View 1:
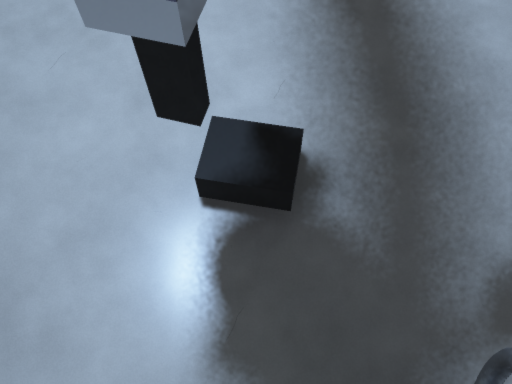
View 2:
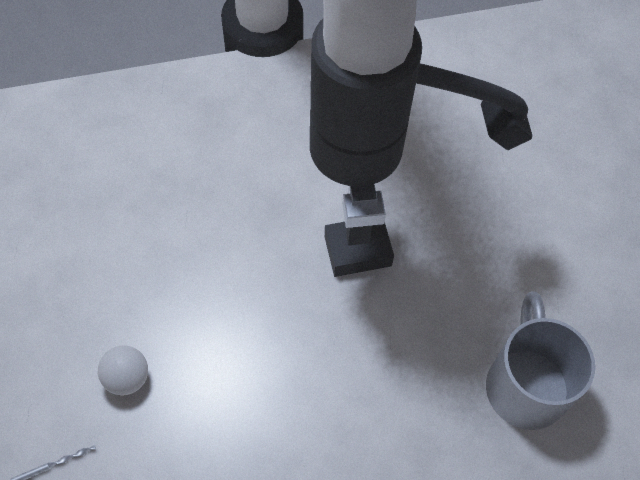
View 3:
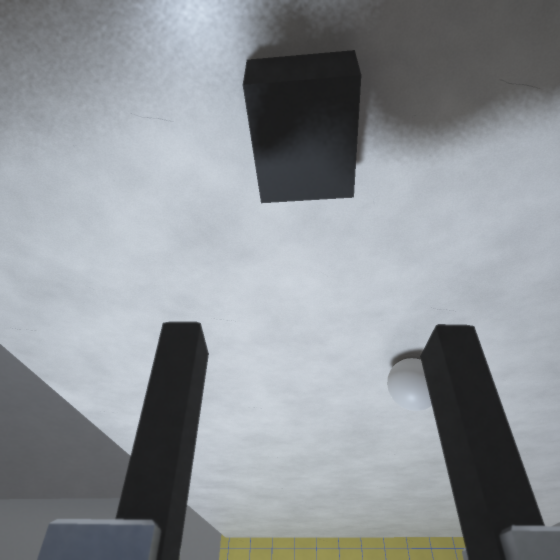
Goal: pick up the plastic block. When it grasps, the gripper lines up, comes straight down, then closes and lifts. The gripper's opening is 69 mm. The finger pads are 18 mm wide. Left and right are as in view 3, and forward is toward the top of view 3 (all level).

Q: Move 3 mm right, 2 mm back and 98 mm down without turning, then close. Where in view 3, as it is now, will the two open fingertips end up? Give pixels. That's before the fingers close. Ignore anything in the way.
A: [239, 161] and [385, 162]

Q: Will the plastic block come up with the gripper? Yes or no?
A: Yes

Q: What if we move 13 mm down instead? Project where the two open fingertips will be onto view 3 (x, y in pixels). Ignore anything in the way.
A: [211, 301] and [417, 303]

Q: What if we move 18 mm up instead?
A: [197, 388] and [440, 391]

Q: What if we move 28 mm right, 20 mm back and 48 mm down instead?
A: [292, 265] and [455, 266]

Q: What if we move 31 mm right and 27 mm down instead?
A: [301, 272] and [496, 273]
